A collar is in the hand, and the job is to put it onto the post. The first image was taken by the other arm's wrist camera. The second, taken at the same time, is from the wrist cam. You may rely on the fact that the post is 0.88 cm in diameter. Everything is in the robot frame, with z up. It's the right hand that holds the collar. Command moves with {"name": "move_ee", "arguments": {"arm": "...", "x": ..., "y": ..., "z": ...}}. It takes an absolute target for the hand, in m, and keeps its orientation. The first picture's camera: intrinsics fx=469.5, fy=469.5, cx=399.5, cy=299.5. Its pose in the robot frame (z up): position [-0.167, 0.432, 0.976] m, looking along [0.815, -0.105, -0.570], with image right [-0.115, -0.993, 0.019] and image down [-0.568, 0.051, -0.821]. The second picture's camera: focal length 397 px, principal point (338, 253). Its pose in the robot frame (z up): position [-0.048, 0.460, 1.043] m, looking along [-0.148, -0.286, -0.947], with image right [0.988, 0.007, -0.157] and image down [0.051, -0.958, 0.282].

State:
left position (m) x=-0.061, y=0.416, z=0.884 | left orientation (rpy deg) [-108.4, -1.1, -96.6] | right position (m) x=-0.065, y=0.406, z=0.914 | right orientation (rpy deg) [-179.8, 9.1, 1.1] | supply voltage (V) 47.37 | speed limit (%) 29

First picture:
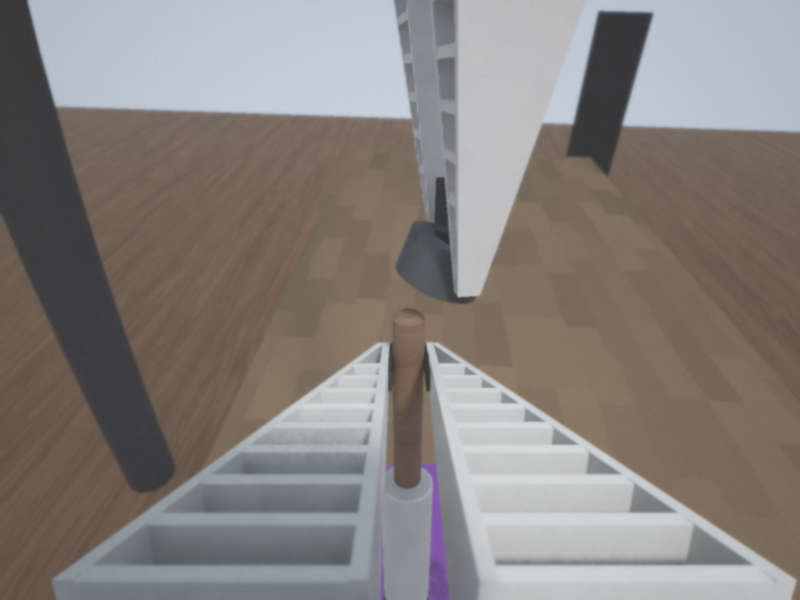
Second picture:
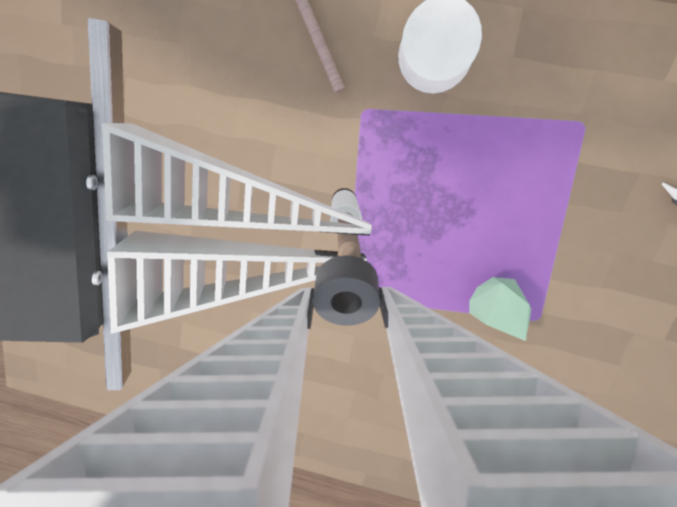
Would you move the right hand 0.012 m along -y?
{"name": "move_ee", "arguments": {"arm": "right", "x": -0.065, "y": 0.394, "z": 0.914}}

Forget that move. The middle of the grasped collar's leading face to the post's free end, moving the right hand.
{"name": "move_ee", "arguments": {"arm": "right", "x": -0.065, "y": 0.413, "z": 0.905}}
